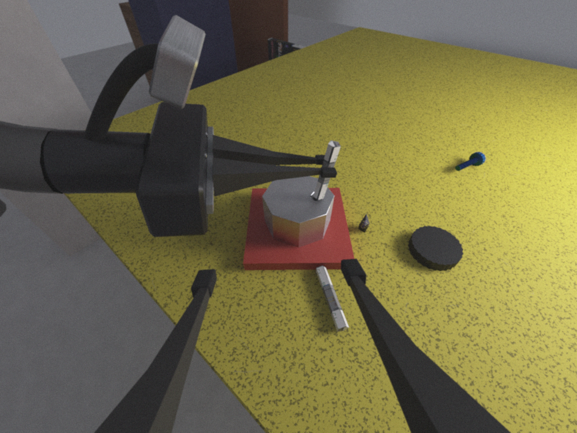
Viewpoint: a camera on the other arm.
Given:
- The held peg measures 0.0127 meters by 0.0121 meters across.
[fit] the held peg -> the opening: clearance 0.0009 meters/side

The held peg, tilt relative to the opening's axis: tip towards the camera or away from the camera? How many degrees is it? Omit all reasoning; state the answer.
1.4° towards
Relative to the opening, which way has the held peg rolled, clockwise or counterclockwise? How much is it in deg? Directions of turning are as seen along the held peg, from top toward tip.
Hard to tell from this view: somewhere between 19.0° clockwise and 14.0° counterclockwise. I'd look again from closer, or from another side.
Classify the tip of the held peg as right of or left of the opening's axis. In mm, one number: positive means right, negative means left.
+2.0
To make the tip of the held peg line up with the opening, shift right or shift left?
left
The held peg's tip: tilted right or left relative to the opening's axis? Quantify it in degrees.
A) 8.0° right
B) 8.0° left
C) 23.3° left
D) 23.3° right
B
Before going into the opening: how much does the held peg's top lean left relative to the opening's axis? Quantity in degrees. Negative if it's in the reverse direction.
-8.0
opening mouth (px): (316, 196)
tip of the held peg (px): (318, 196)
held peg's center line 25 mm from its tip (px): (323, 180)
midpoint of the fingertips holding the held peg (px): (332, 166)
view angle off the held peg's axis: 48.8°
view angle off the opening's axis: 46.9°
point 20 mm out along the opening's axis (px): (318, 183)
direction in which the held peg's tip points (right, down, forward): [-0.14, 0.67, 0.73]
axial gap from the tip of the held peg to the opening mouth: 2.4 mm
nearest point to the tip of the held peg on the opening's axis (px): (316, 194)
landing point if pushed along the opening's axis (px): (318, 198)
